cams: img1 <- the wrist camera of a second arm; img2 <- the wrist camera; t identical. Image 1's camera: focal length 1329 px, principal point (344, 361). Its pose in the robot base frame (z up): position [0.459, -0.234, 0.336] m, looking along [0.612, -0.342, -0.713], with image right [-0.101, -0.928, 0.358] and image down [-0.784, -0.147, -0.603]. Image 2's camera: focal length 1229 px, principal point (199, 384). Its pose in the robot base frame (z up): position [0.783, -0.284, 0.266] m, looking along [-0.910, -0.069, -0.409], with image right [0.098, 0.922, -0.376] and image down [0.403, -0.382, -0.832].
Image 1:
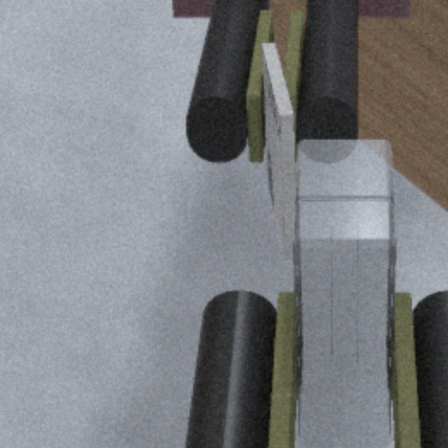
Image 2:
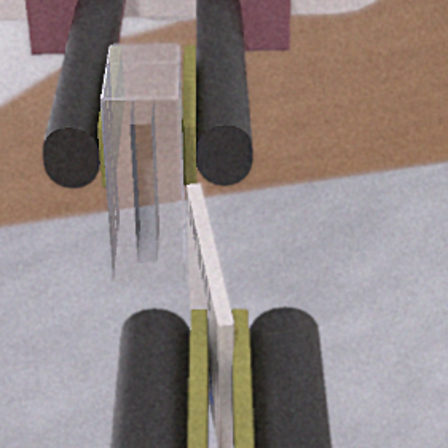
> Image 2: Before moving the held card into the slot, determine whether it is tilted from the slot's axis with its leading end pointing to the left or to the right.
Left
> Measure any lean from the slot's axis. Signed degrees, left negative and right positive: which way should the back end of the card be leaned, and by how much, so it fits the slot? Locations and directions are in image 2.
-8°
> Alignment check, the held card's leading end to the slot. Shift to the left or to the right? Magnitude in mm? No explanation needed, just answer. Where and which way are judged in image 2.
8.4 mm left
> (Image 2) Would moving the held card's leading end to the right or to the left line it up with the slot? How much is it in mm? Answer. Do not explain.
8.4 mm left
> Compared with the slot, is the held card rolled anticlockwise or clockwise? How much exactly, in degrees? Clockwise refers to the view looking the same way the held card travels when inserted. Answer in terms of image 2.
0°
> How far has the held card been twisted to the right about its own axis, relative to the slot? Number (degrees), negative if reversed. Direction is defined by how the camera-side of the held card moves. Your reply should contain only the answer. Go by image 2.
0
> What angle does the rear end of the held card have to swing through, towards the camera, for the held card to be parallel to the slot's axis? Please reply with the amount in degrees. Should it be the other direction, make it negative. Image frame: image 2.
7
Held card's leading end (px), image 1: (288, 190)
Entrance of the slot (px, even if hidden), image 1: (344, 245)
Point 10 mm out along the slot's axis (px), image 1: (344, 205)
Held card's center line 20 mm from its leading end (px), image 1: (276, 139)
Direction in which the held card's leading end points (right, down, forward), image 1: [0.13, 0.53, -0.84]
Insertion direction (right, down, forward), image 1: [0.00, 0.64, -0.77]
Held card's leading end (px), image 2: (194, 248)
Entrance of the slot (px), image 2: (144, 195)
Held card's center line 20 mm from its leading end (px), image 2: (213, 333)
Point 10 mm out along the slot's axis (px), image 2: (141, 225)
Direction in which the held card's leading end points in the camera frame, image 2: [-0.14, -0.69, 0.72]
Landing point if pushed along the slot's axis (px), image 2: (194, 200)
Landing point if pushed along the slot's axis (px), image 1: (285, 251)
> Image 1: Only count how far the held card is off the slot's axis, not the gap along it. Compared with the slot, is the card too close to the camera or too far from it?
Too far
